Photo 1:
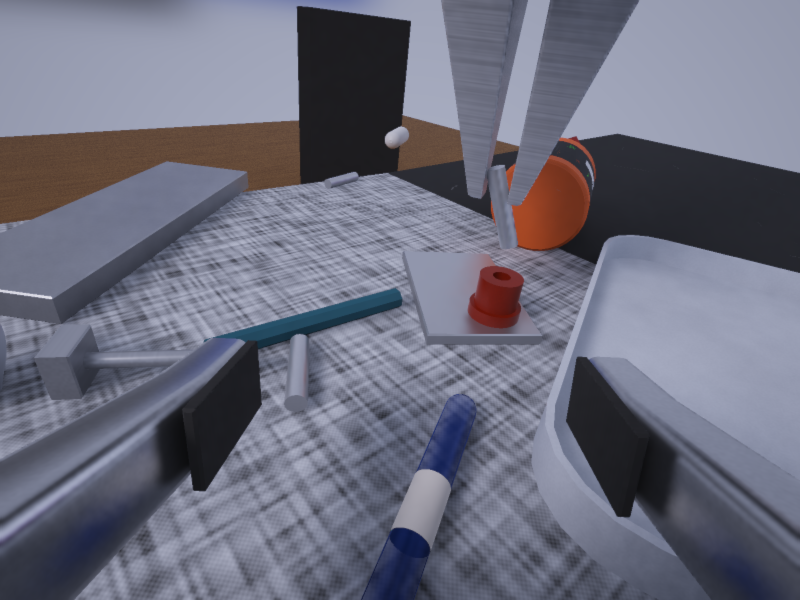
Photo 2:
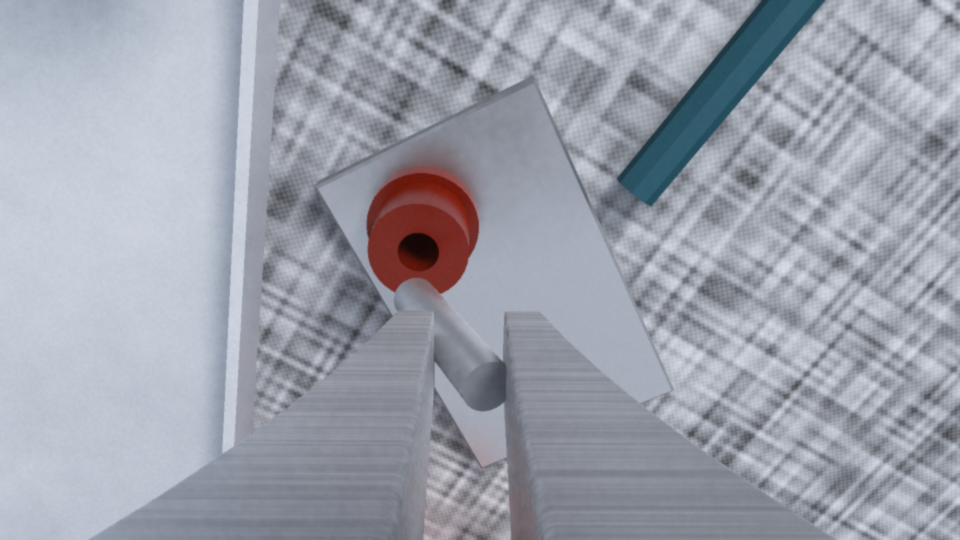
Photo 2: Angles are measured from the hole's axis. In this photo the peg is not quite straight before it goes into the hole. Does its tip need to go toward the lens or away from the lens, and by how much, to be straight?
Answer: Toward the lens, 5.9°

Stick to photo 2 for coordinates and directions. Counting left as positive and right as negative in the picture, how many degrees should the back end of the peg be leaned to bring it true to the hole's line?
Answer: 20.9°

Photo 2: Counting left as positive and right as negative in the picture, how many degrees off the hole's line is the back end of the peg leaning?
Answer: -20.9°

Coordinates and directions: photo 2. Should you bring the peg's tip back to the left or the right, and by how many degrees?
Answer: The right, 20.9°

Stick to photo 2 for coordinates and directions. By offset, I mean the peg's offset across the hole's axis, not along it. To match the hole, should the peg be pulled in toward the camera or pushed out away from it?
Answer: Pulled in

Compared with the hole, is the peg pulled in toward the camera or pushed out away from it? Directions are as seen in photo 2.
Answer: Pushed out

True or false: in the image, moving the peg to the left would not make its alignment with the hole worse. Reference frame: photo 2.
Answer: True

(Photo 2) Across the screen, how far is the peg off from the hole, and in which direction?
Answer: 0.8 mm to the right
